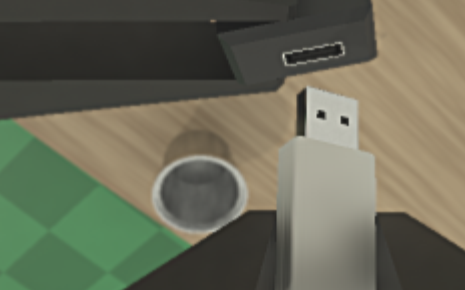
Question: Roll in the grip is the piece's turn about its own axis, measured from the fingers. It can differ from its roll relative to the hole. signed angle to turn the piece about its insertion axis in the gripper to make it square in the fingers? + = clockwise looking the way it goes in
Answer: -29°
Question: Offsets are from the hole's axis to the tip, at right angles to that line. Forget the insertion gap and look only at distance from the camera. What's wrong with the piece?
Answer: Too close to the camera.
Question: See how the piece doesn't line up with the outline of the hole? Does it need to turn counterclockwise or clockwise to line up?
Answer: counterclockwise
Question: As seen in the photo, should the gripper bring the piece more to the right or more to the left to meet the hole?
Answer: It should bring it more to the left.
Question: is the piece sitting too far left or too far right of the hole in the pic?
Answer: too far right
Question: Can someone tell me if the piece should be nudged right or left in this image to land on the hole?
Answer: It should be nudged left.
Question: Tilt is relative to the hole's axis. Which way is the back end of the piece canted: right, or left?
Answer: It's canted left.
